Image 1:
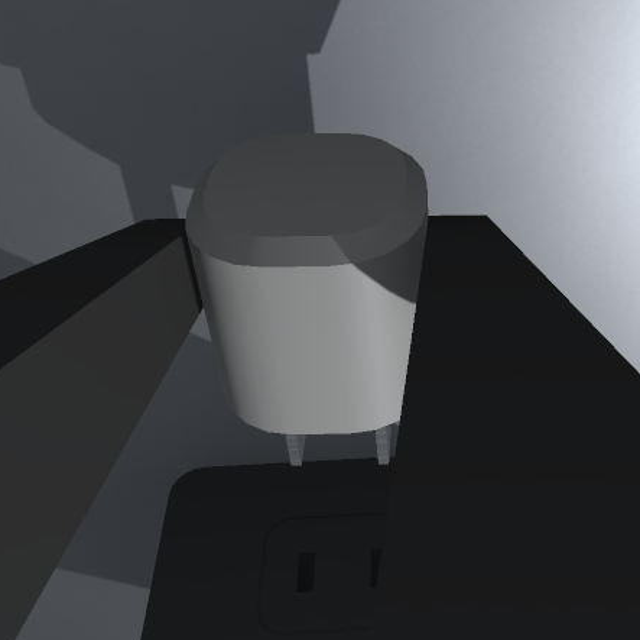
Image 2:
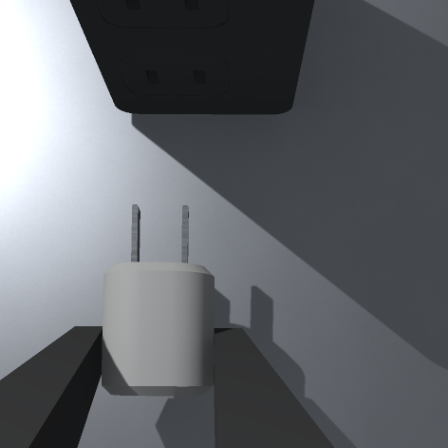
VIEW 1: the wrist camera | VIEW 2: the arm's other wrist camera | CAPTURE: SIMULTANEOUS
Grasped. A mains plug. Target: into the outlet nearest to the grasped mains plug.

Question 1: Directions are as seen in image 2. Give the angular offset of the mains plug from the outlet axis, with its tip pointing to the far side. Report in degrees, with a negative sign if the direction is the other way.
-1
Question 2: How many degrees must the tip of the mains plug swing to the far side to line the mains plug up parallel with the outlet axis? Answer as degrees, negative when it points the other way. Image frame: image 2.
+1
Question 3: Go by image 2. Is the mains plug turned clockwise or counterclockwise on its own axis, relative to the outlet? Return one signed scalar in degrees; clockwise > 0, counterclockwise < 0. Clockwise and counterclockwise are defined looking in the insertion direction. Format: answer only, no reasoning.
+3
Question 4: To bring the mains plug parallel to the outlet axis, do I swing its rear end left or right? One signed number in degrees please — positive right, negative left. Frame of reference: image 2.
0
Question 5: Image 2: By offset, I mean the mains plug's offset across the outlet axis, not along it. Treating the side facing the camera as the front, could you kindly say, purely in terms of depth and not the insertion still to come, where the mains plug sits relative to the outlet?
In front of it
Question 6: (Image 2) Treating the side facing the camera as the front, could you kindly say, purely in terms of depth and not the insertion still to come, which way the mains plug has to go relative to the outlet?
Toward the back
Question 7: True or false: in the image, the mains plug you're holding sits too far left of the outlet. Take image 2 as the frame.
True
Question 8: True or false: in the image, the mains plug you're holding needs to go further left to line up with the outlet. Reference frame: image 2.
False
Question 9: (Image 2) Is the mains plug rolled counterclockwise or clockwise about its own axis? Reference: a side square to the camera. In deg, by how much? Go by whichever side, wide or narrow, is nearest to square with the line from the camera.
Counterclockwise, 4°
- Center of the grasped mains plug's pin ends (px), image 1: [342, 449]
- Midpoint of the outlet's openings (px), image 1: [342, 569]
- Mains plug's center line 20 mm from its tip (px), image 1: [329, 352]
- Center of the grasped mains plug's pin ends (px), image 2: [160, 207]
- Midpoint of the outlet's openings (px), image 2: [176, 77]
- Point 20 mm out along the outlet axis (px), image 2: [175, 150]
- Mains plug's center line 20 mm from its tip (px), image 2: [159, 284]
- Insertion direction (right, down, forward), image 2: [0.01, -1.00, 0.08]
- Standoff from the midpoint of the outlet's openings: 36.4 mm
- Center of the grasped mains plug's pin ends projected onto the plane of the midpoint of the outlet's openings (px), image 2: [163, 71]
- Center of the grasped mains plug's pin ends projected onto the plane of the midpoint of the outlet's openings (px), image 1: [360, 585]
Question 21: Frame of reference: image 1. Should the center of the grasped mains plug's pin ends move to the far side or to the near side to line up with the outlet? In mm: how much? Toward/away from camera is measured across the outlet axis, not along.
Far side, 3.6 mm
